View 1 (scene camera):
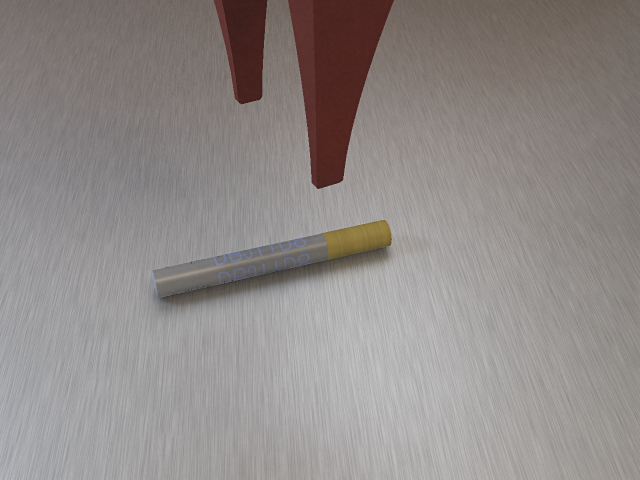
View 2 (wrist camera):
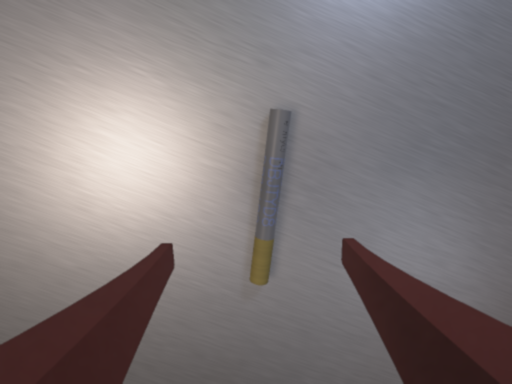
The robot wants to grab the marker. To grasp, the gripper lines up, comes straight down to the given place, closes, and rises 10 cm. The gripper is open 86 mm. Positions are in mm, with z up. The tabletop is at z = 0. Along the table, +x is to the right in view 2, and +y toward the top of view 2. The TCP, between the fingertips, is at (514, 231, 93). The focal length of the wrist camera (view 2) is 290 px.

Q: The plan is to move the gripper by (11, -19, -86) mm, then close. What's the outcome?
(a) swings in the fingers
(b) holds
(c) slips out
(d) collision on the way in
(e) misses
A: b

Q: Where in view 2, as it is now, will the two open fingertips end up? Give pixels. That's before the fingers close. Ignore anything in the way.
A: (216, 228) and (322, 225)
